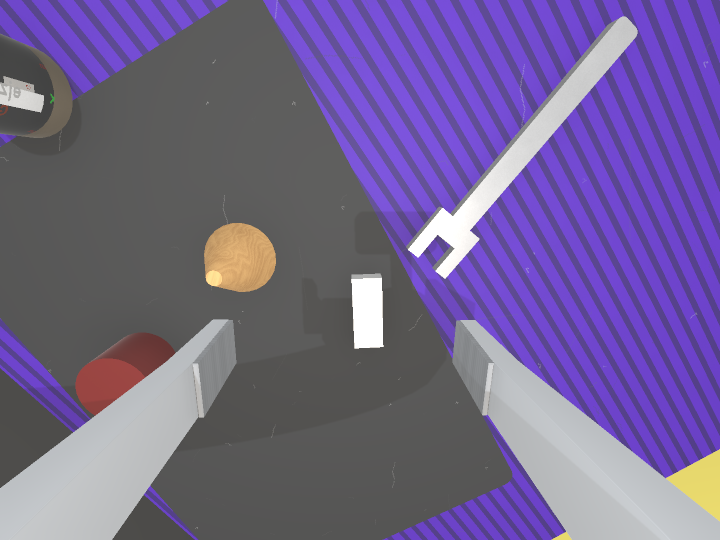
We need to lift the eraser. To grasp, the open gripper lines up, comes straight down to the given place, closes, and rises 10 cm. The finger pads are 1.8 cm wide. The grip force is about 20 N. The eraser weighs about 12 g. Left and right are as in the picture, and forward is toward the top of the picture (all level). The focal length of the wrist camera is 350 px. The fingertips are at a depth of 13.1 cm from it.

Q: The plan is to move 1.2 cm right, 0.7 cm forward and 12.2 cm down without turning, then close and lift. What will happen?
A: The fingers miss it, and close on air.

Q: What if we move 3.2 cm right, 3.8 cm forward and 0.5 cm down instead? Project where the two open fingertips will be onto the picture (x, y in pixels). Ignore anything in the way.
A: [318, 236] and [542, 239]

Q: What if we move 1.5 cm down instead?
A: [246, 325] and [443, 325]
